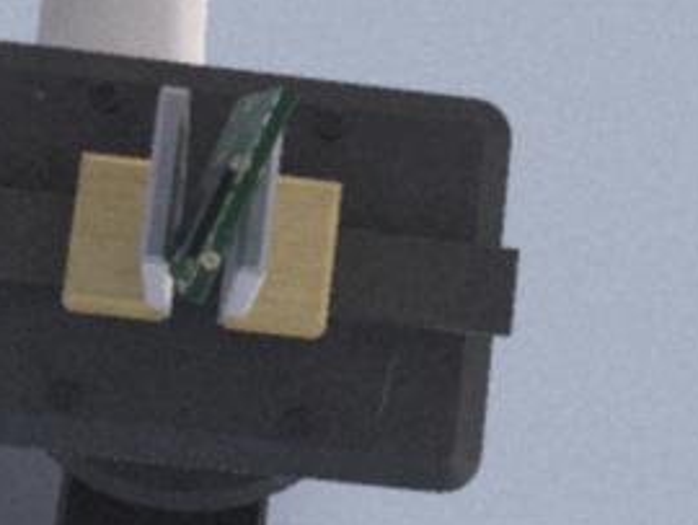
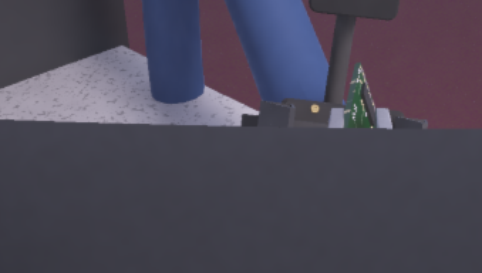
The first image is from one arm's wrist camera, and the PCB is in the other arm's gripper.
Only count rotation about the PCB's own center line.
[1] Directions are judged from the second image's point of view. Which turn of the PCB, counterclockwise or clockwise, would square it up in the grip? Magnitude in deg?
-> clockwise, 18.2 degrees
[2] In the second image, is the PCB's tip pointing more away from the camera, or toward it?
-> away
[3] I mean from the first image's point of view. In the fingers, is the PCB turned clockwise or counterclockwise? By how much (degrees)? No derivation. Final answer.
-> clockwise, 18.2 degrees
